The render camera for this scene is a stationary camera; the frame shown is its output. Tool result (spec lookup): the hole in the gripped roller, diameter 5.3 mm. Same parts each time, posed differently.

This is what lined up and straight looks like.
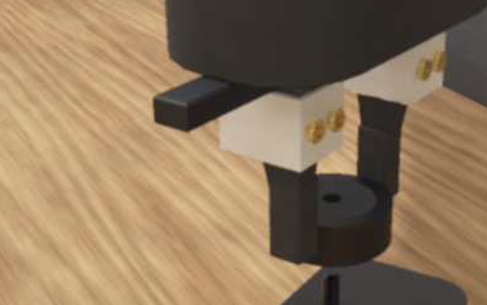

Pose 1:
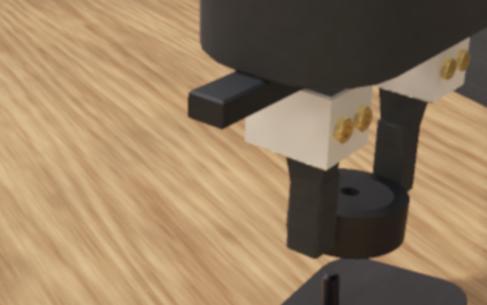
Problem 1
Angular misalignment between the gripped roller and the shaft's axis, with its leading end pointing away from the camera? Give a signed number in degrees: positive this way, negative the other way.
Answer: -2
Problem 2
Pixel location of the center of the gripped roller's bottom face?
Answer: (344, 232)

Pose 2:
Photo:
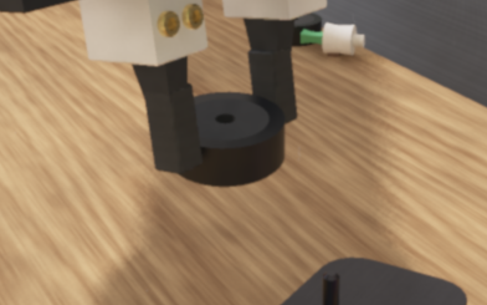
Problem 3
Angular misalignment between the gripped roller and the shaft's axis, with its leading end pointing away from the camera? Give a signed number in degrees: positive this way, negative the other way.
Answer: 7
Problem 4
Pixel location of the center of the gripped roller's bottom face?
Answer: (226, 157)

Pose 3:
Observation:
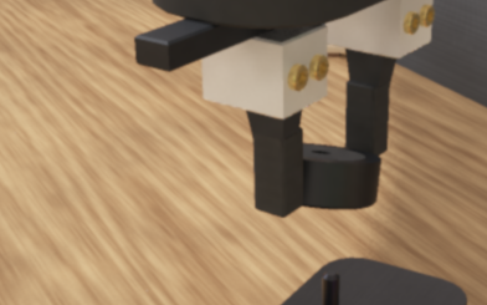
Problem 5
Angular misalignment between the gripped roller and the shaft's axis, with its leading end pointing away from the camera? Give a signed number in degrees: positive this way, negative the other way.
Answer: -15
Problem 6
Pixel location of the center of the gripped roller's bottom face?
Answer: (316, 197)

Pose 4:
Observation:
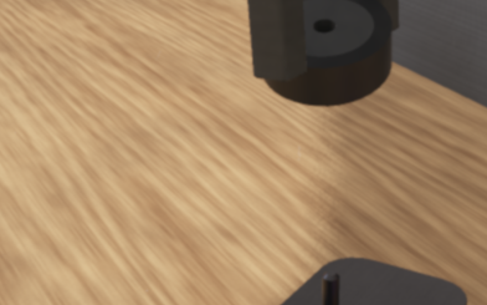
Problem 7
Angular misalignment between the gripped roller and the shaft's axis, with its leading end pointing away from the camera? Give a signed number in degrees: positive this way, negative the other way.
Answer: 20
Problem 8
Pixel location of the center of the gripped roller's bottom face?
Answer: (326, 66)

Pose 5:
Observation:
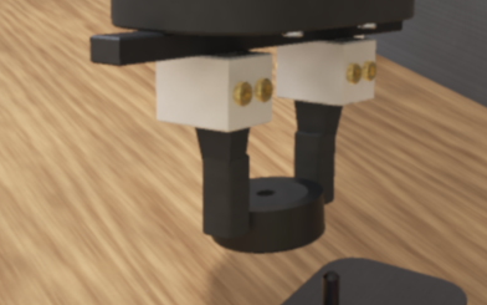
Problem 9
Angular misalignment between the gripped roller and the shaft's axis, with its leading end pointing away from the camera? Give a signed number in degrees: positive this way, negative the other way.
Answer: -8
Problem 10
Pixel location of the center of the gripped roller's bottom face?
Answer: (268, 234)

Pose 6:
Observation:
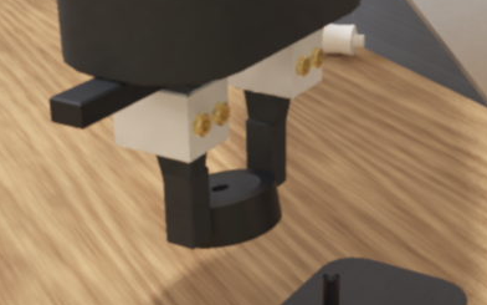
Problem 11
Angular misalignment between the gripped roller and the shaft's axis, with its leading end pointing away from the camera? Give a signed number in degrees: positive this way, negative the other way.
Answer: -7
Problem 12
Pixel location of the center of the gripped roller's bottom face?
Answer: (228, 226)

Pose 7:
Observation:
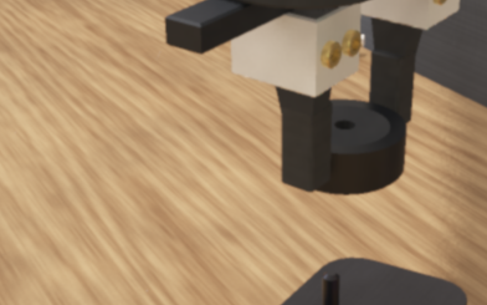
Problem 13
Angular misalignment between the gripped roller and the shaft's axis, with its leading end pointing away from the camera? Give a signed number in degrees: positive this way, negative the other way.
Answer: 4
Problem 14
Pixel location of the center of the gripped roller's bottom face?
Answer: (343, 166)
